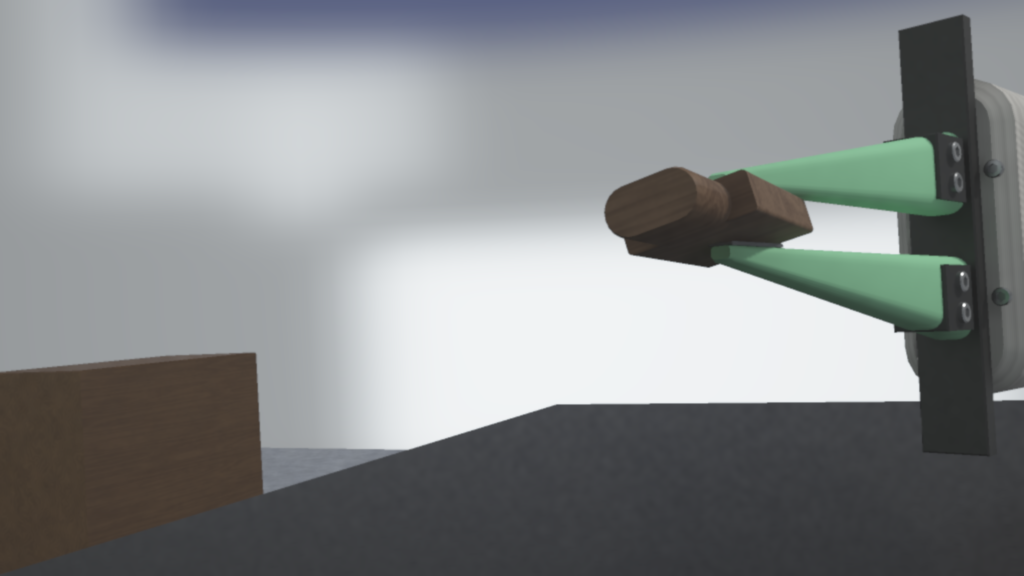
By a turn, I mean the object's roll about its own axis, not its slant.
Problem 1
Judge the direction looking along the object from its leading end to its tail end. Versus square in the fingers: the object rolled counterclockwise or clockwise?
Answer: counterclockwise
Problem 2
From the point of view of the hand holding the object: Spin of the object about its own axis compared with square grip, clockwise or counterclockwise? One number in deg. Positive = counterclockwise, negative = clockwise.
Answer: -15
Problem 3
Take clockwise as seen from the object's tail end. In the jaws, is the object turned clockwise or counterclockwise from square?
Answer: clockwise
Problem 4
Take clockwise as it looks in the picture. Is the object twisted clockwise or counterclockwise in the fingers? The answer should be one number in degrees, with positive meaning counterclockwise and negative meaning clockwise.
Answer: 15
